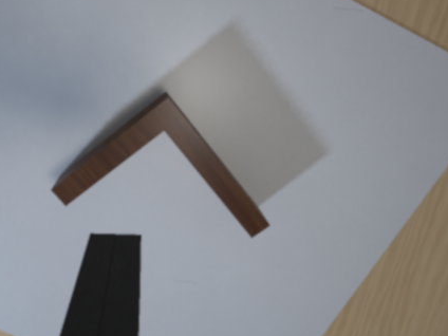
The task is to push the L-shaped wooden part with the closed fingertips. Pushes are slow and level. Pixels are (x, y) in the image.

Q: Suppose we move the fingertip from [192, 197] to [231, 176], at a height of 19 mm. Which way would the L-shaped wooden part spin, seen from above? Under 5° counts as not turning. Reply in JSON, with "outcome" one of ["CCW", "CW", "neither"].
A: {"outcome": "CCW"}
